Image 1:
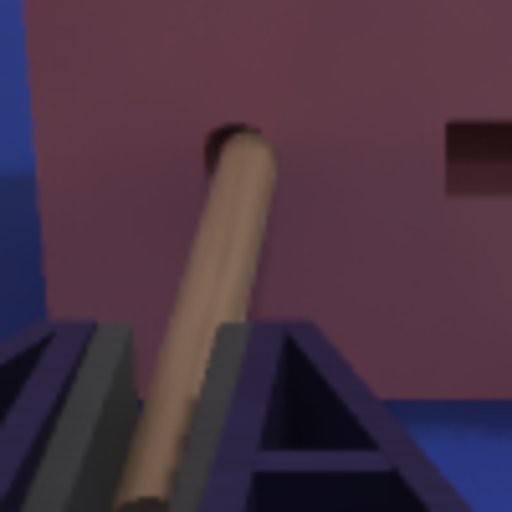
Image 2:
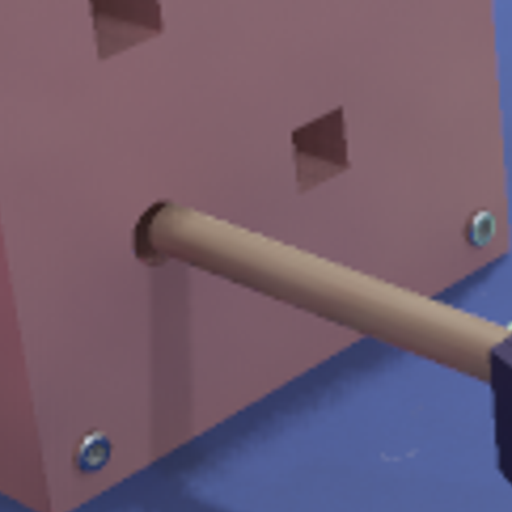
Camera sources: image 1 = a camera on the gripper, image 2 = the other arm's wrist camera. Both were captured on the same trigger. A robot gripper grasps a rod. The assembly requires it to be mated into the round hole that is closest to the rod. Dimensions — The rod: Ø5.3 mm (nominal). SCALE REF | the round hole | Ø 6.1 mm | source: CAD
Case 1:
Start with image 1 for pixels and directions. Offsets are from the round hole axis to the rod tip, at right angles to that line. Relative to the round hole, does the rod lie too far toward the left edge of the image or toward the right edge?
It lies too far toward the right edge.

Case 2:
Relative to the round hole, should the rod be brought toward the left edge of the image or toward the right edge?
It should be brought toward the left edge.

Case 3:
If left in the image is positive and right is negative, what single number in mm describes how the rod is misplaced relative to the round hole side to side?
-1.2 mm
